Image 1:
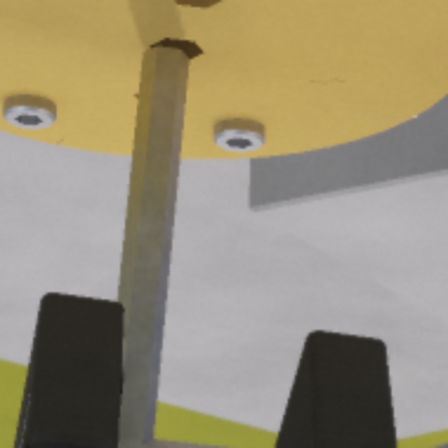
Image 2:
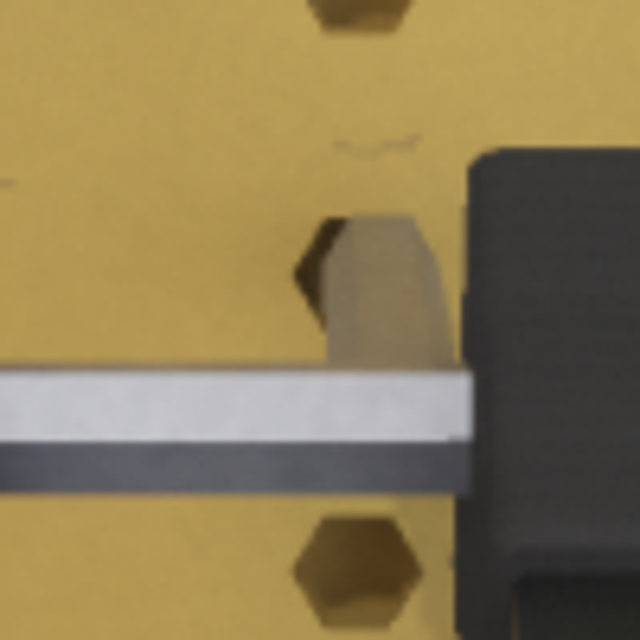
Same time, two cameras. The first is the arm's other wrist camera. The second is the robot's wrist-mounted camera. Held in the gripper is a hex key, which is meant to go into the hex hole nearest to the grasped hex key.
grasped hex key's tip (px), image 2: (380, 261)
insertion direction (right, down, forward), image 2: [-0.02, -0.08, 1.00]

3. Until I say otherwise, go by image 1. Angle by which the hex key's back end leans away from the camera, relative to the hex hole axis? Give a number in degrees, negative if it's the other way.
0
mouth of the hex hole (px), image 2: (358, 276)
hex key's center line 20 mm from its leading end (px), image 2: (389, 341)
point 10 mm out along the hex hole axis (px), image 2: (350, 314)
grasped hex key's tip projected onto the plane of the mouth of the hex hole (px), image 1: (166, 51)
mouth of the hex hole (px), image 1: (176, 49)
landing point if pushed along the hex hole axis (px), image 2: (381, 260)
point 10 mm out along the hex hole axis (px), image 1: (171, 152)

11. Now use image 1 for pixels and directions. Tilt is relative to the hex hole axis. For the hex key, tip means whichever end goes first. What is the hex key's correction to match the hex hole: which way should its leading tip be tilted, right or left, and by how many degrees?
Left, 2 degrees

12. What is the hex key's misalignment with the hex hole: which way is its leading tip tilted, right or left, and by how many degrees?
Right, 2 degrees
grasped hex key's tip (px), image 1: (166, 53)

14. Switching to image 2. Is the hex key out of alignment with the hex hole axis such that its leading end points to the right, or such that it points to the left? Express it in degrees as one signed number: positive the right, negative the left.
-2
